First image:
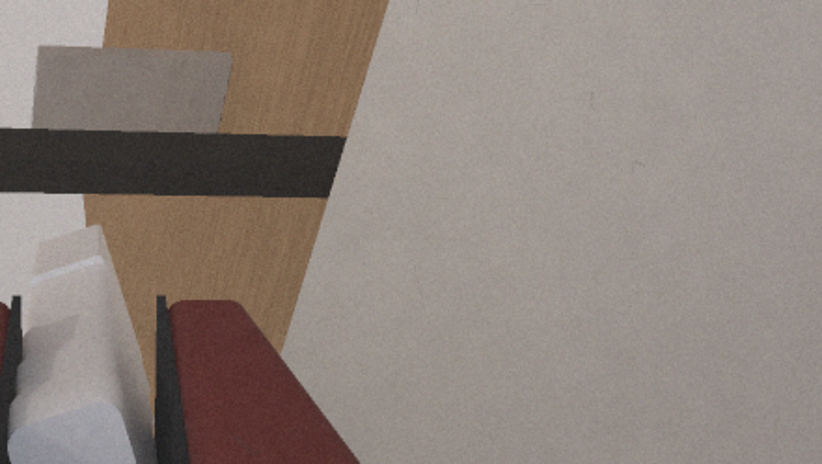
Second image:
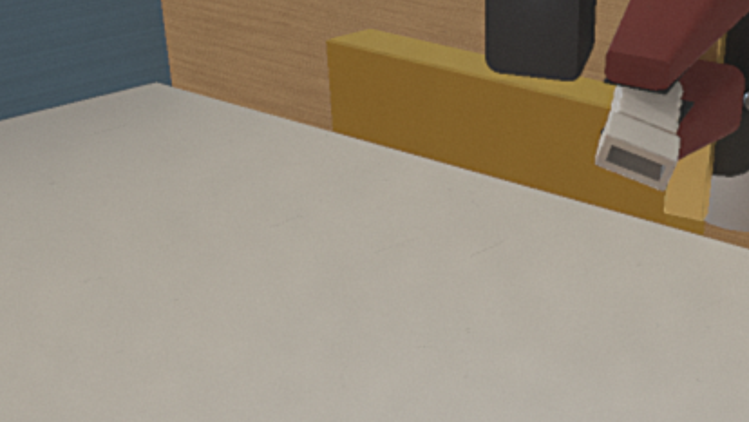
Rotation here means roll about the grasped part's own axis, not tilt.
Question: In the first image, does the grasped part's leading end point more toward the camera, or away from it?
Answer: away
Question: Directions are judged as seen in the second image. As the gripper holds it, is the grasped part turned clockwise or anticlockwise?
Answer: clockwise
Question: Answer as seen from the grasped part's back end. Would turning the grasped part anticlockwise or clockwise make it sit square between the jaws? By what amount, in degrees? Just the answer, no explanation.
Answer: 17.6 degrees clockwise
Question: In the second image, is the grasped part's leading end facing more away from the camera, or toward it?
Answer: toward
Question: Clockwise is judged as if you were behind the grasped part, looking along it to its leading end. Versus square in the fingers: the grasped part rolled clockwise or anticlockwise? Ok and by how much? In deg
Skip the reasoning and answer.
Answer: 17.6 degrees anticlockwise
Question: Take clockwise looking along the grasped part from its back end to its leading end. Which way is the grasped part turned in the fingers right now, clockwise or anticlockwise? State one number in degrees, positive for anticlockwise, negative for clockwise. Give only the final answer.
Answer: 17.6
